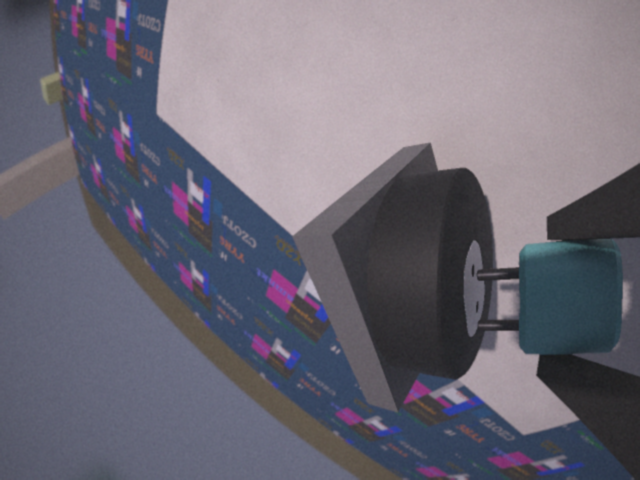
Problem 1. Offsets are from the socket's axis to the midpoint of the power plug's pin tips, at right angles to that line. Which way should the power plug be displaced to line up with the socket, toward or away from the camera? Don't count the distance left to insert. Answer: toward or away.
away
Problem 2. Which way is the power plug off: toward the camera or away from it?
Toward the camera, 10.8 mm.
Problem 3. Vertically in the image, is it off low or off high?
Low
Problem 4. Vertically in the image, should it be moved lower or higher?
Higher
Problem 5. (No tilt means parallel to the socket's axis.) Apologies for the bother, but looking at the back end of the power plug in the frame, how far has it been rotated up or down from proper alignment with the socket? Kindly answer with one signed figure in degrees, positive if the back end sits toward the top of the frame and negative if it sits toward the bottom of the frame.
+4°
